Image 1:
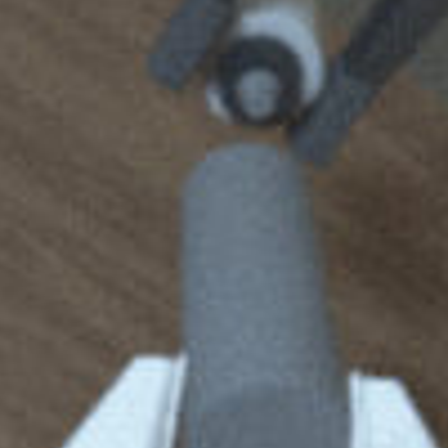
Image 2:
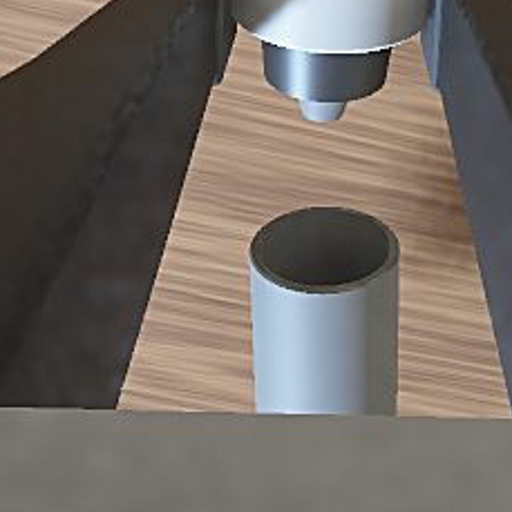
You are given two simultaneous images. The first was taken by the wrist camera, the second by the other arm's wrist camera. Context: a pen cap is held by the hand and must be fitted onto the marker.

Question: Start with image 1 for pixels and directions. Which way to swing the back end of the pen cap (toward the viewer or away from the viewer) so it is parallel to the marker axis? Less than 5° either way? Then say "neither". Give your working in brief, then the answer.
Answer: Leading end at (246, 198)
50 mm back along its center line: (266, 423)
If it were straight, that would be at (238, 419)
The difference has a component of 3.9 px away from the viewer
At about 6.39 px/mm, that's 3.9 / 6.39 = 0.6 mm
Its back end leans asin(0.6 / 50) = 1° that way, so its leading end points toward the viewer
So: neither
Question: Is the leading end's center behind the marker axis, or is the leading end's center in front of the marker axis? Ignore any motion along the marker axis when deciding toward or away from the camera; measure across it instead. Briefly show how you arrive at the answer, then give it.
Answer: Image 1: leading end at (246, 198), marker at (259, 105)
Image 2: leading end at (324, 246), marker at (322, 112)
Let g be the gap along the axis, d the offset away from image 1's camera, and s the offset to the right in image 1
s ≈ -1.5 mm
In image 1 it looks 14.3 mm out along the axis: 0.43 g + 0.9 d + 0.01 s = 14.3
In image 2 it looks 17.2 mm out along the axis: 0.88 g - 0.42 d + 0.24 s = 17.2
Solving: g = 22.4 mm, d = 5.2 mm
So: Behind
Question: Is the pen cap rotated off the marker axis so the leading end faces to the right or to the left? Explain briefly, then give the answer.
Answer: Leading end at (246, 198)
50 mm back along its center line: (266, 423)
If it were straight, that would be at (238, 419)
The difference has a component of 28.2 px to the right
At about 8.61 px/mm, that's 28.2 / 8.61 = 3.3 mm
Its back end leans asin(3.3 / 50) = 4° that way, so its leading end points to the left
So: Left
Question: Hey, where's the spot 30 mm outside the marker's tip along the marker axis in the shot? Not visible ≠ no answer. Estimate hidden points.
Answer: (256, 195)
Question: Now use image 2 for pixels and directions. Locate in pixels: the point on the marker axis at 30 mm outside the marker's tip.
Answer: (310, 318)
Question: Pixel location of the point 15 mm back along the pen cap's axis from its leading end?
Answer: (325, 340)
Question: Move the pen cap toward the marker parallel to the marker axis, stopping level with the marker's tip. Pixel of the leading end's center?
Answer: (334, 92)
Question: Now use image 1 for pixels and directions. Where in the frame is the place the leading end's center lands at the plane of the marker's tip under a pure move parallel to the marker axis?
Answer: (249, 131)
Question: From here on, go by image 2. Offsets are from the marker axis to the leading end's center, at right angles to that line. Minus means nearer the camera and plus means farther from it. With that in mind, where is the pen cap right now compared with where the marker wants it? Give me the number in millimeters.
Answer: +5.2 mm
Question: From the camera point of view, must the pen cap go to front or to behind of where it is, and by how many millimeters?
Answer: To front, 5.2 mm
